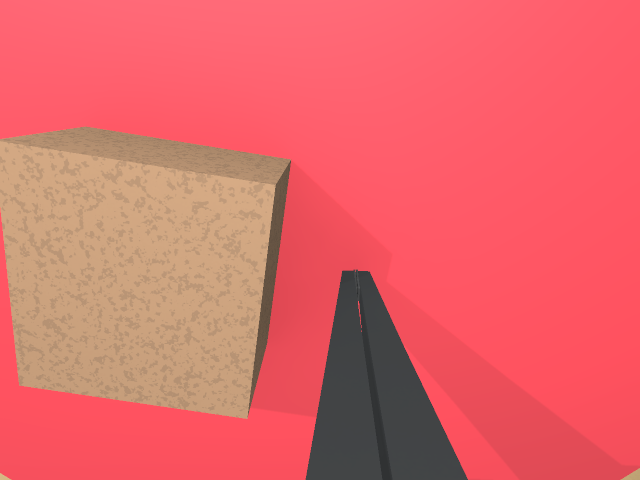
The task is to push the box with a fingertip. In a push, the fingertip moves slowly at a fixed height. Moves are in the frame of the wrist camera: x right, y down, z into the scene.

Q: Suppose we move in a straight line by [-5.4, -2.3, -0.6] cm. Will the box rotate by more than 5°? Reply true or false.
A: true

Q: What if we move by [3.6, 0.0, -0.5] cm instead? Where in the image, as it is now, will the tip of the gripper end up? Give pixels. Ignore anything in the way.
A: [454, 276]
